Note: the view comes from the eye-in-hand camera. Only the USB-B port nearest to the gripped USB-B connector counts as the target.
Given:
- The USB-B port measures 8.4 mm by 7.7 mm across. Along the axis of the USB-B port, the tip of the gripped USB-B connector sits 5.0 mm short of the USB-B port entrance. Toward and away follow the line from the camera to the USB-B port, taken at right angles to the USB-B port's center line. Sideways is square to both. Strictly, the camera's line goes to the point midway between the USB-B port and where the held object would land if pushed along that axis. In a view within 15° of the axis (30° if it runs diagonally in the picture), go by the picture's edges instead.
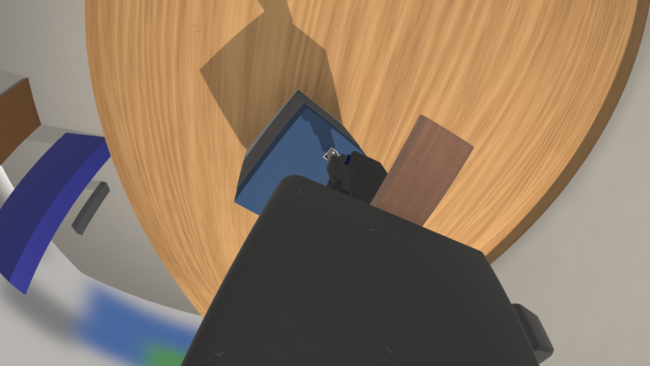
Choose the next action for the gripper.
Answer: Tilt the gripped USB-B connector's tail end 5° away from the camera, pivoting on its tip. Twist it 18° clockwise, as seen from its tail end. Then push it straight in.
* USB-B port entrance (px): (331, 155)
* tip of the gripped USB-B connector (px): (332, 158)
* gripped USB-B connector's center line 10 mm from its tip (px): (335, 163)
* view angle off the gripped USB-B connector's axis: 23°
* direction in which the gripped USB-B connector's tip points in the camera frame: [-0.15, -0.45, 0.88]
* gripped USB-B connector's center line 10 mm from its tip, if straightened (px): (335, 164)
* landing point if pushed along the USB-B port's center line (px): (331, 155)
